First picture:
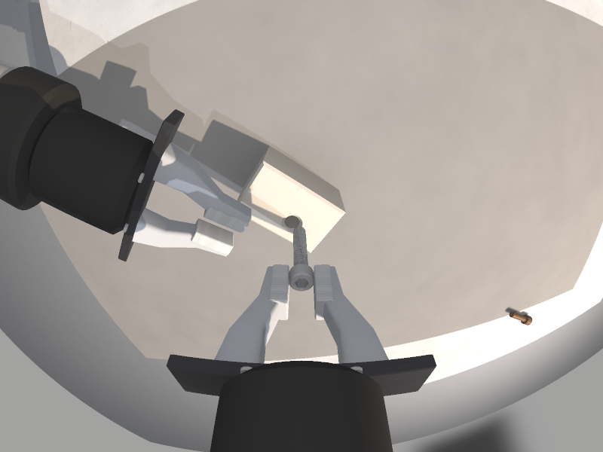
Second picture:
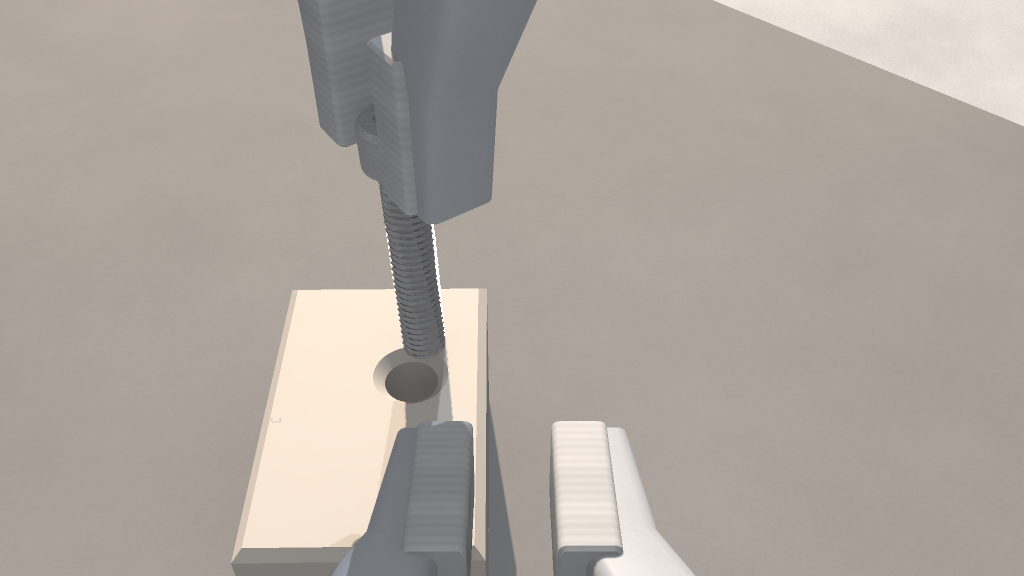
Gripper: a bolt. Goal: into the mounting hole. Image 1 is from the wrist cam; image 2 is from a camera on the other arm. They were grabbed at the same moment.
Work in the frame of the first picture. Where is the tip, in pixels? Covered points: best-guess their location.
(299, 231)
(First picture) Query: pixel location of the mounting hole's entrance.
(291, 223)
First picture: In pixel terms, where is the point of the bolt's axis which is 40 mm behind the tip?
(301, 272)
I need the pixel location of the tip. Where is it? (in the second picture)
(424, 344)
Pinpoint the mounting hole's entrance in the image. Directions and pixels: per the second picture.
(410, 374)
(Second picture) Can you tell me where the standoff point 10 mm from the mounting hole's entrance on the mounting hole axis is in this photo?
(406, 335)
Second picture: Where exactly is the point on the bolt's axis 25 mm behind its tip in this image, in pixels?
(411, 238)
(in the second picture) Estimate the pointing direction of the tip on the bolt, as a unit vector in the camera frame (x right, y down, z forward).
[0.02, 0.74, 0.68]
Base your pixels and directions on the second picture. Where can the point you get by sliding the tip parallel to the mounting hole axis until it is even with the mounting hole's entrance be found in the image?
(424, 345)
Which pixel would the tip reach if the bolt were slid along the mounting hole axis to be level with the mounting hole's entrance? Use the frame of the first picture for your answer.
(299, 231)
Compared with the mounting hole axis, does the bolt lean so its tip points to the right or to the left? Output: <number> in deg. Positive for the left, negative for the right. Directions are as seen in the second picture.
-1
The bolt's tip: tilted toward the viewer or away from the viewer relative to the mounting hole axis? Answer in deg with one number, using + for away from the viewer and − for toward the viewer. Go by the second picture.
-1
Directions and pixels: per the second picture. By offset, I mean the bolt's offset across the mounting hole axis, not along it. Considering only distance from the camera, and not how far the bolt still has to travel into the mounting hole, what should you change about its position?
Move it closer to the camera
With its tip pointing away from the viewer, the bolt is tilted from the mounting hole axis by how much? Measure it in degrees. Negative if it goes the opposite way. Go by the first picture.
1
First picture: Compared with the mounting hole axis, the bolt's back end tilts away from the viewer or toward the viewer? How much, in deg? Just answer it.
toward, 1°
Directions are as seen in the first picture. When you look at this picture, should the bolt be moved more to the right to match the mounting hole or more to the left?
left
